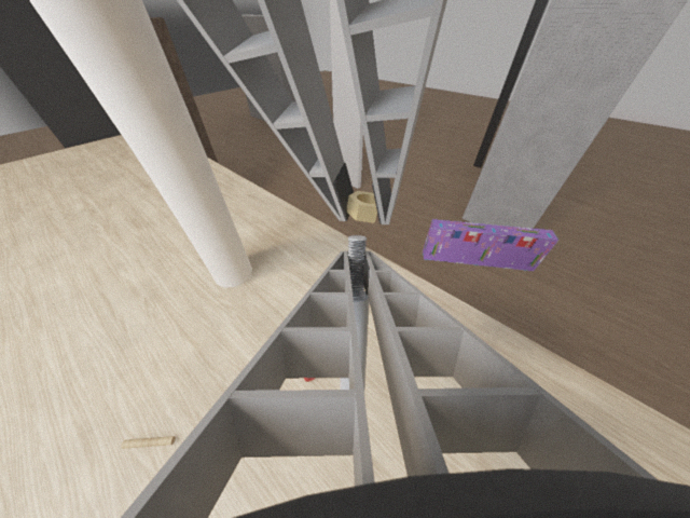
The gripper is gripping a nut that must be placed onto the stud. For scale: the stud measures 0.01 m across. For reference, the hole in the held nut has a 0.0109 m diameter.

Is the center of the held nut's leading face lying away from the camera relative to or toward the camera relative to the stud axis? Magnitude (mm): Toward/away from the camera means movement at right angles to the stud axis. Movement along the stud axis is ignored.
Unclear from this view: probably between 8 mm toward and 4 mm away. A closer look or another angle would help.
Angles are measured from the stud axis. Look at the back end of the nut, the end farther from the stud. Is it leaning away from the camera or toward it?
Toward it
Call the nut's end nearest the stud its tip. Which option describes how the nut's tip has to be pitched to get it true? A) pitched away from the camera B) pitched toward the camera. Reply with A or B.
B
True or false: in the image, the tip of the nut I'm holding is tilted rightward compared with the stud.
False
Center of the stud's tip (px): [357, 237]
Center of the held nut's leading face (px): [364, 214]
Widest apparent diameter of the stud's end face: 18 px
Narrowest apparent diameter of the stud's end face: 4 px
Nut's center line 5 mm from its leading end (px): [366, 205]
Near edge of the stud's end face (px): [357, 239]
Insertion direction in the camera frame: [-0.02, 0.95, 0.30]
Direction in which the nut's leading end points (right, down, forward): [-0.15, 0.78, 0.61]
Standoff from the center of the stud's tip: 12 mm
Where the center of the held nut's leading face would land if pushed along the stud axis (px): [363, 238]
